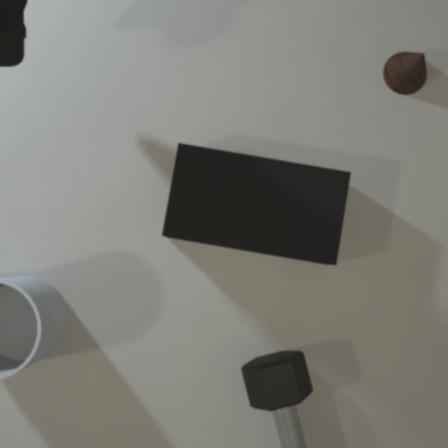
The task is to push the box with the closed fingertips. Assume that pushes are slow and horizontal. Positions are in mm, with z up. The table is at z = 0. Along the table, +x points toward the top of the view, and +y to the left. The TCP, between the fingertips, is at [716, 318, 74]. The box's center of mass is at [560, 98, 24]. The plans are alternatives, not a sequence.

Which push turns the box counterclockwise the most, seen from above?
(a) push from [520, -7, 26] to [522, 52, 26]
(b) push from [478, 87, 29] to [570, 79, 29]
(b)

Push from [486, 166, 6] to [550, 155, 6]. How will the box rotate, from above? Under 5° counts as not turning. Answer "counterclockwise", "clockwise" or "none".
clockwise

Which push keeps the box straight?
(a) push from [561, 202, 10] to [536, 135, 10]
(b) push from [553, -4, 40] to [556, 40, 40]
(b)

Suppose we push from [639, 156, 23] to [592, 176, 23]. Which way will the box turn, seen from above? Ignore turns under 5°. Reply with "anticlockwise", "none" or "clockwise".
anticlockwise

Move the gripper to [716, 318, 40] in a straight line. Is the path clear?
Yes

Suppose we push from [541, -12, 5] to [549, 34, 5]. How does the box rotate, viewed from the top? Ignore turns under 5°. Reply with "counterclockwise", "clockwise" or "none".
none

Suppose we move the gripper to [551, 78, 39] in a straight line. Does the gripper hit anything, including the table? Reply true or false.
true

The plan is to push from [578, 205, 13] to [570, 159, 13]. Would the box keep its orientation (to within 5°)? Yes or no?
Yes

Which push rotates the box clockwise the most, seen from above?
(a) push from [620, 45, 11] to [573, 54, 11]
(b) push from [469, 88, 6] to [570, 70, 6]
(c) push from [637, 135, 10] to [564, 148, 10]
(a)

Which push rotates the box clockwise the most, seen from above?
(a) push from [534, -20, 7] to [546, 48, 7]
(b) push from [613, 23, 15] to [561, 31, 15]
(b)

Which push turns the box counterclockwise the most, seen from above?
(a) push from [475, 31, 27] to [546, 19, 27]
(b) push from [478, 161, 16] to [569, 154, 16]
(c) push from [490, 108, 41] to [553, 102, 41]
(a)
